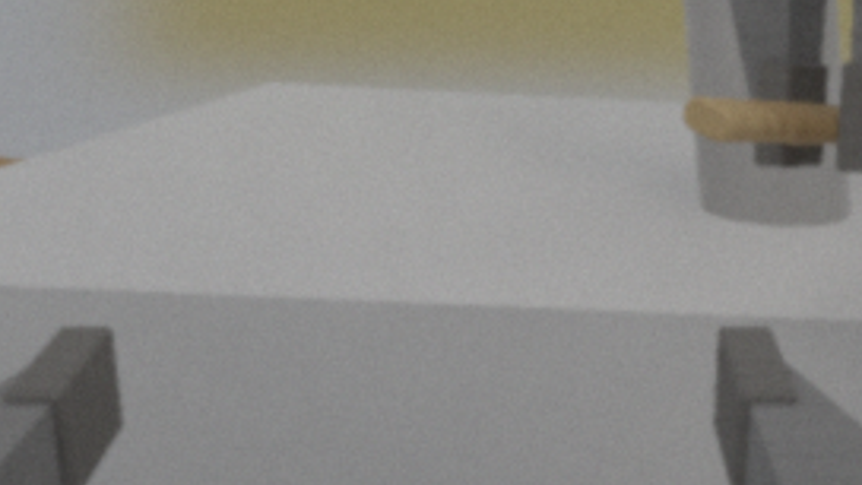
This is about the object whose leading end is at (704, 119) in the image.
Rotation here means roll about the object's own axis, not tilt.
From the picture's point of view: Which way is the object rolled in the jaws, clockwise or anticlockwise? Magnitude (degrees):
clockwise, 19 degrees
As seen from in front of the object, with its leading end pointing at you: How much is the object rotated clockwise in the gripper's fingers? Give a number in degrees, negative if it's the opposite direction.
19
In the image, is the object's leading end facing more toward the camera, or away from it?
toward
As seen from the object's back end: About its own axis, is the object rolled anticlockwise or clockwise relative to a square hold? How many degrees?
anticlockwise, 19 degrees
